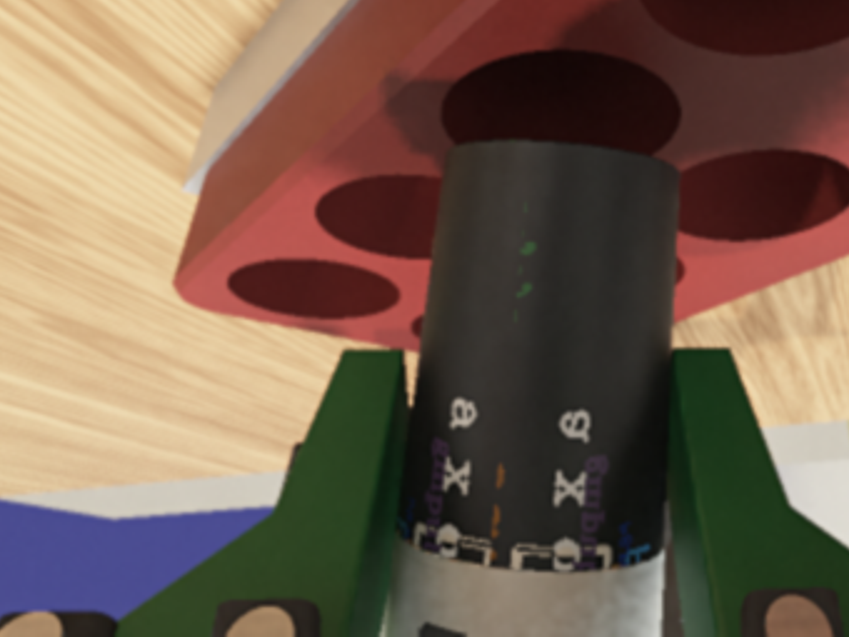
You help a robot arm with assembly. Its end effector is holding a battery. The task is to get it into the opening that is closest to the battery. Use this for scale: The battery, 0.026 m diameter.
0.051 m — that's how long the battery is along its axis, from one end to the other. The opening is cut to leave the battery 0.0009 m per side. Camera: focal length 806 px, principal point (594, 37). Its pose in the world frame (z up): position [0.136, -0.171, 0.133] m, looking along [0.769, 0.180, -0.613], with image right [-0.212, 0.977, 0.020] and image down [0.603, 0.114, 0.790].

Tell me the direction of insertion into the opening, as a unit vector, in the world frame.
[0.00, 0.00, -1.00]
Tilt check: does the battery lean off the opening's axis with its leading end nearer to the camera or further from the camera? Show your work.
If it were straight, the battery would be seen about 61° from end-on
It's seen about 80° from end-on
Its back end leans 80 - 61 = 19° further from the camera, so its leading end points nearer to the camera
Final answer: Nearer
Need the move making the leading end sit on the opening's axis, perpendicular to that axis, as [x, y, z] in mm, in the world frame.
[0.1, -0.2, 0.0]
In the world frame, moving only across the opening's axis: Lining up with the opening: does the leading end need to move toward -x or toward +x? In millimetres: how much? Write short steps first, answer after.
Move to the right ≈ -0.2 mm, along [-0.18, 0.98, 0.00]
Move further from the camera ≈ 0.1 mm, along [0.98, 0.18, 0.00]
x: -0.2 × -0.18 + 0.1 × 0.98 = 0.1 mm
Final answer: +x, 0.1 mm
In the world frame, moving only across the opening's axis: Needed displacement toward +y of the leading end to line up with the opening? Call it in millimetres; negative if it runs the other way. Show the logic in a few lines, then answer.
Move to the right ≈ -0.2 mm, along [-0.18, 0.98, 0.00]
Move further from the camera ≈ 0.1 mm, along [0.98, 0.18, 0.00]
y: -0.2 × 0.98 + 0.1 × 0.18 = -0.2 mm
Final answer: -0.2
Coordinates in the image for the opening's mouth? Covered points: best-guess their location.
(561, 121)
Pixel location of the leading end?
(563, 162)
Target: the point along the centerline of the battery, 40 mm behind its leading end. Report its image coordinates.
(526, 577)
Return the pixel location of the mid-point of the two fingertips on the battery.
(538, 397)
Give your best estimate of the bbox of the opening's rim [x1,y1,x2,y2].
[441, 49, 680, 177]
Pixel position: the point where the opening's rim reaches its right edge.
(680, 121)
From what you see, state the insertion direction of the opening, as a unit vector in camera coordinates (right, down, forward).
[-0.02, -0.79, 0.61]
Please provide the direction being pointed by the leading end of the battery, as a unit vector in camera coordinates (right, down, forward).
[0.08, -0.95, 0.32]
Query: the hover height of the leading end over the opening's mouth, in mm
5.4 mm
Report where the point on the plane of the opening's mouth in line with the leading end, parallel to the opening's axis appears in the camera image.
(563, 120)
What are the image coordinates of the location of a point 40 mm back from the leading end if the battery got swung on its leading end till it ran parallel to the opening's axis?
(561, 599)
